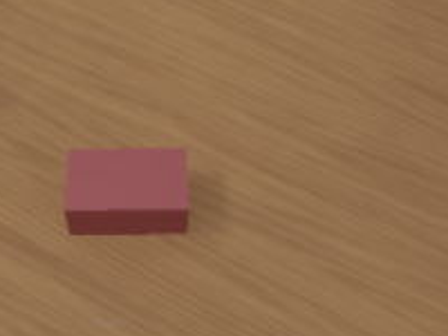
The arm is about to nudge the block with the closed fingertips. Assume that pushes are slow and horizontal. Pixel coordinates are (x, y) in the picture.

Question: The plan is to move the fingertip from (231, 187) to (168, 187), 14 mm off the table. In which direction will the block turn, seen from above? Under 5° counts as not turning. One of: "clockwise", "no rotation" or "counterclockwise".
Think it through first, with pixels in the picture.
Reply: In the picture, it goes mostly left.
The center of mass is at (127, 191).
The push's line passes through the center of mass.
Pushing left, through the center of mass, slides it with almost no turn.
Answer: no rotation
